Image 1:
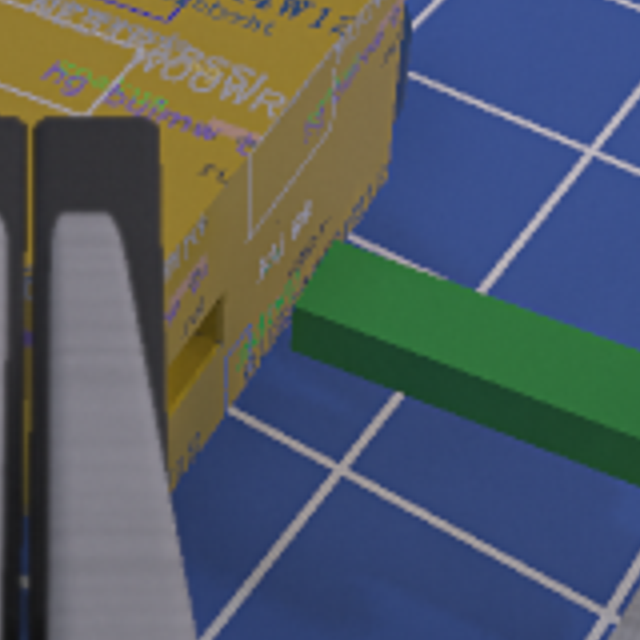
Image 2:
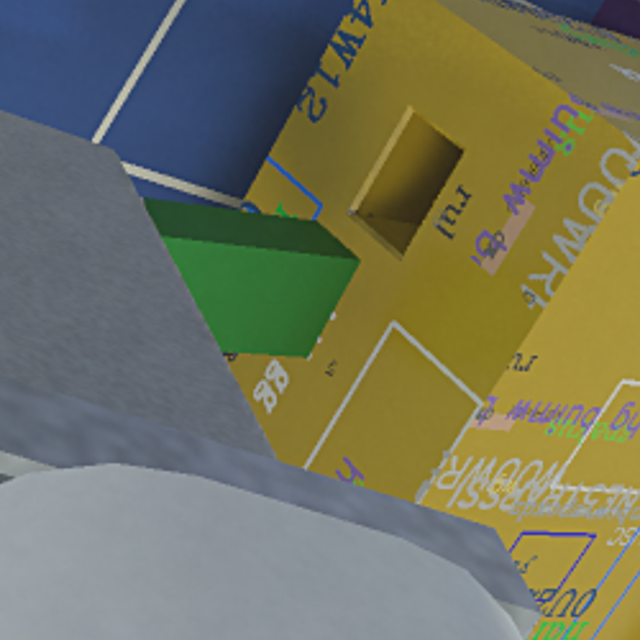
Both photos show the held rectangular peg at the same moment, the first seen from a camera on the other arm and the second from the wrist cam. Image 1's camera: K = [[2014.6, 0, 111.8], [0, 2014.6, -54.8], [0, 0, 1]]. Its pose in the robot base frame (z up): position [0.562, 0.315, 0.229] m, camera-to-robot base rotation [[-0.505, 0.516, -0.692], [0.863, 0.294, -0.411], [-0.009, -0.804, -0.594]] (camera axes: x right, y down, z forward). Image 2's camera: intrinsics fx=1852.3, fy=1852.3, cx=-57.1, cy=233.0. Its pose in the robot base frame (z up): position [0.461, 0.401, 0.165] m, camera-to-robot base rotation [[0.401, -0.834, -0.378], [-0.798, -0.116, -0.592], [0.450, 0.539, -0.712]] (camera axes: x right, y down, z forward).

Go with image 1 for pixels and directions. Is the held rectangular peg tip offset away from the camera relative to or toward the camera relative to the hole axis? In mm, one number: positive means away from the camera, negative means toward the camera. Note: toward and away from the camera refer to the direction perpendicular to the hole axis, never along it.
5.5
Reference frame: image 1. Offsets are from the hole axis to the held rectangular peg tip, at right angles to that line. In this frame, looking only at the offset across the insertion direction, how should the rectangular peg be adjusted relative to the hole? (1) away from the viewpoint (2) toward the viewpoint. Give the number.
2
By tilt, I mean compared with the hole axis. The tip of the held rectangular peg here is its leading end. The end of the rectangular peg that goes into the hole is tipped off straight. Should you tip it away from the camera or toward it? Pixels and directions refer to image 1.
away
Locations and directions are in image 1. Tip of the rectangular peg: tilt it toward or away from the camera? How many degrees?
Away, 2°
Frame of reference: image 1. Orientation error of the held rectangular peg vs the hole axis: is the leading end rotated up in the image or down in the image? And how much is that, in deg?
down, 1 degree
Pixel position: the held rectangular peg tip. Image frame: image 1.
(312, 294)
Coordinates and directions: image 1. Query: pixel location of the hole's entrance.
(196, 354)
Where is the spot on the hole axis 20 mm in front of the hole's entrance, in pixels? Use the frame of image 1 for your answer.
(340, 416)
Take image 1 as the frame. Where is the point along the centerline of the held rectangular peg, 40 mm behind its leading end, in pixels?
(617, 409)
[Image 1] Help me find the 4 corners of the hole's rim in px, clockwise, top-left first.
(223, 295), (221, 343), (169, 415), (170, 366)
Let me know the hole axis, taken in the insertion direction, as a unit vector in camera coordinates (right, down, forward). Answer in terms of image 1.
[-0.86, -0.29, 0.41]
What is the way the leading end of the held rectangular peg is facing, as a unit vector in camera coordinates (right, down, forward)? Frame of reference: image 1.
[-0.88, -0.28, 0.38]
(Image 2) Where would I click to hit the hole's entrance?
(404, 182)
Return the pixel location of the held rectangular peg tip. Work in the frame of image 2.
(312, 289)
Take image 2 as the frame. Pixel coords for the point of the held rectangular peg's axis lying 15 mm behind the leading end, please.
(214, 279)
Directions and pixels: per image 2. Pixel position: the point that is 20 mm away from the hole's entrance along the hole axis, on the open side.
(283, 158)
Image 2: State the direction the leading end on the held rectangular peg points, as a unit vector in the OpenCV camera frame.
[0.82, 0.09, 0.57]
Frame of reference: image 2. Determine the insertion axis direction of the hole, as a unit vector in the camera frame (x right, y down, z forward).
[0.80, 0.12, 0.59]
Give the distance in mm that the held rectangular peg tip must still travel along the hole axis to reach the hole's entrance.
9.6 mm
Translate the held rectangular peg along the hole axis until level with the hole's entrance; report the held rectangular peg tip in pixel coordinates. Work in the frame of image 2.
(369, 297)
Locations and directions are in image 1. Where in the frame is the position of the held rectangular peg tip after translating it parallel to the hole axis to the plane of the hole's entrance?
(245, 267)
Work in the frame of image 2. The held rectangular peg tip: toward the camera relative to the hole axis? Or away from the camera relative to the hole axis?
away
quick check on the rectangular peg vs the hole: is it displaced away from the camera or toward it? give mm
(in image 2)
away from the camera, 2.1 mm
